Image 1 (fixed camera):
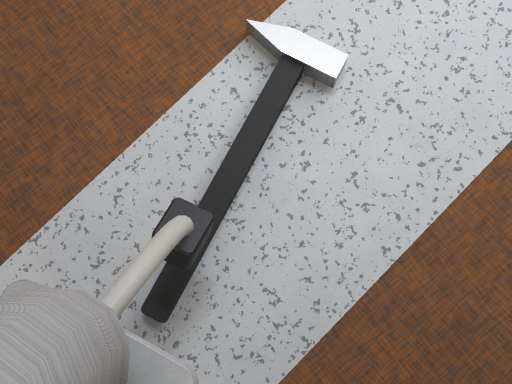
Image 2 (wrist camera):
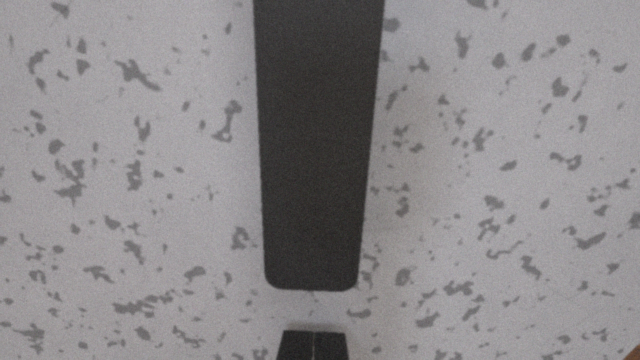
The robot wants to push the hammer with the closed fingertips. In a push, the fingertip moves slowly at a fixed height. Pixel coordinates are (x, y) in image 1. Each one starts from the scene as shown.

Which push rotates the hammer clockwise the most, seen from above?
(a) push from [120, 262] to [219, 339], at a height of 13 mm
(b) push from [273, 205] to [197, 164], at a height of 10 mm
(b)

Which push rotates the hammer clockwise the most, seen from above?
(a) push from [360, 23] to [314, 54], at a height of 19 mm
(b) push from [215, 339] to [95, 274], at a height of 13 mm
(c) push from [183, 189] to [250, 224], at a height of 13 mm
(b)

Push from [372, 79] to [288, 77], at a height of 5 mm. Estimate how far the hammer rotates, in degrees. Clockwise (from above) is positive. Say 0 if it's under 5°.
0

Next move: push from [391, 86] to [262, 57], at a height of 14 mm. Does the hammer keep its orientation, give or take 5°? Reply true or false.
false

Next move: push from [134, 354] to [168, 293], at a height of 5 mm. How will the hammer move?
It slides along with almost no turn.

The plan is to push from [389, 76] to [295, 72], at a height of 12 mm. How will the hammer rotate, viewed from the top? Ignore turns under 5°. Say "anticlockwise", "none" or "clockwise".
none

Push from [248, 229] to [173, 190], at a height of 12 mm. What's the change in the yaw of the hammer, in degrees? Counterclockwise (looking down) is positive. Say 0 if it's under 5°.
-21

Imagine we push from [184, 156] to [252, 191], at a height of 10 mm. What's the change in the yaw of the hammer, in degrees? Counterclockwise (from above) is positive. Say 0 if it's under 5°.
20

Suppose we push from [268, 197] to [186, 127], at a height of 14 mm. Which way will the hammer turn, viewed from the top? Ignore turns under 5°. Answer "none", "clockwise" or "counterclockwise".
clockwise

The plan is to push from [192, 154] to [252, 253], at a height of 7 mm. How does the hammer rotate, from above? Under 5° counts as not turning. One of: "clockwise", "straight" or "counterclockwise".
counterclockwise

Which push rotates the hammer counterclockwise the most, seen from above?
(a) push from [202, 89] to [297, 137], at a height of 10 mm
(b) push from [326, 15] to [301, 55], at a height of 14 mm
(a)
